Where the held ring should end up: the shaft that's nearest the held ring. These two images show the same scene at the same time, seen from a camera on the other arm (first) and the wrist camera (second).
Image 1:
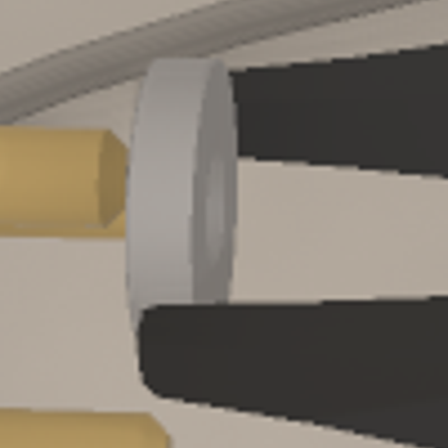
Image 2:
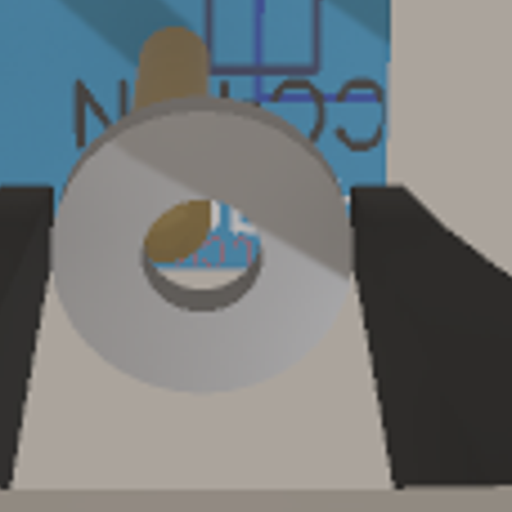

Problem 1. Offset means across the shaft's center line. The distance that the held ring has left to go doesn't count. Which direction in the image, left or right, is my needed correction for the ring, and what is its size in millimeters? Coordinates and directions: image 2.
Left, 3.1 mm
